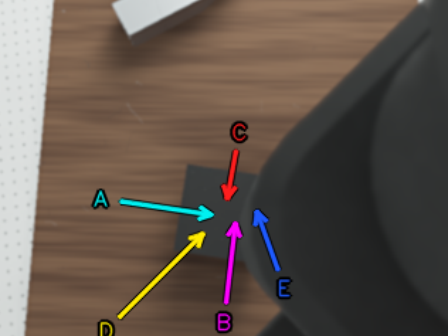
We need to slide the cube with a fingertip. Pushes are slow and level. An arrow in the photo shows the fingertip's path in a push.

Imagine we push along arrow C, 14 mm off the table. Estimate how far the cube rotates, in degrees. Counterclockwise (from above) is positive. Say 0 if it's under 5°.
0
